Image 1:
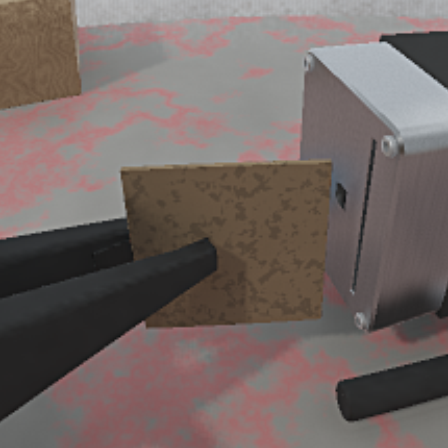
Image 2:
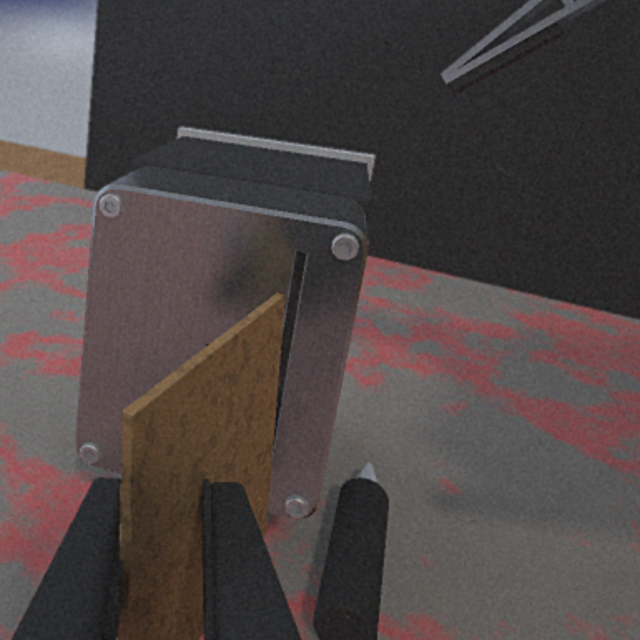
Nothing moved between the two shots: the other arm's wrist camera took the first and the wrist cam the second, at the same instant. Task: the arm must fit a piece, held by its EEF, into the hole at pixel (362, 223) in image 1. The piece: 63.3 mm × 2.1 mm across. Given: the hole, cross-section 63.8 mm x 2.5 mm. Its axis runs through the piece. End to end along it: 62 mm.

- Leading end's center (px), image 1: [325, 246]
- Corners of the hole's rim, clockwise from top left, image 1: [371, 138], [375, 142], [353, 293], [350, 288]
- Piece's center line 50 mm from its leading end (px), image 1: [171, 254]
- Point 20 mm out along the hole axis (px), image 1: [305, 236]
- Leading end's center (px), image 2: [271, 419]
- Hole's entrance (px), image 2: [281, 371]
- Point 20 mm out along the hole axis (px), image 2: [272, 411]
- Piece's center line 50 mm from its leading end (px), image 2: [163, 546]
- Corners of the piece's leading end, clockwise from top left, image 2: [276, 295], [285, 297], [266, 532], [258, 529]
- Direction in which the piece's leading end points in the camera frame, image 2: [0.49, -0.18, 0.85]
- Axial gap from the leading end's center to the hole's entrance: 12.4 mm
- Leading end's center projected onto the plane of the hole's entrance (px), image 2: [277, 393]
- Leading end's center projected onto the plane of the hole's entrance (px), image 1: [359, 238]
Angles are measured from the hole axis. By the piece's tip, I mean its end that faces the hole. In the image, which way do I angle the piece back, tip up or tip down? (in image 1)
Tip up
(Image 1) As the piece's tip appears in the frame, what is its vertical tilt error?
Tip tilted down
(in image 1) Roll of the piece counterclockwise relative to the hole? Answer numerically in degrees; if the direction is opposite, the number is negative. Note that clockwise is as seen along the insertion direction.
5
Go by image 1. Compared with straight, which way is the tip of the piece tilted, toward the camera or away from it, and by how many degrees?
Toward the camera, 11°
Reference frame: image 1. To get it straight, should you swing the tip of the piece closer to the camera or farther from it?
farther
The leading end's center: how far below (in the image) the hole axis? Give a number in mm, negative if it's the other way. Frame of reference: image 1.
4.6
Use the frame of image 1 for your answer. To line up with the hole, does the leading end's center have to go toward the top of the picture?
Yes
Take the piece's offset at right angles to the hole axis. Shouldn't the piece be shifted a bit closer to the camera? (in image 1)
Yes
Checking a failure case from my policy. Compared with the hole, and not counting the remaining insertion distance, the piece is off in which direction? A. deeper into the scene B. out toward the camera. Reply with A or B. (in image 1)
A
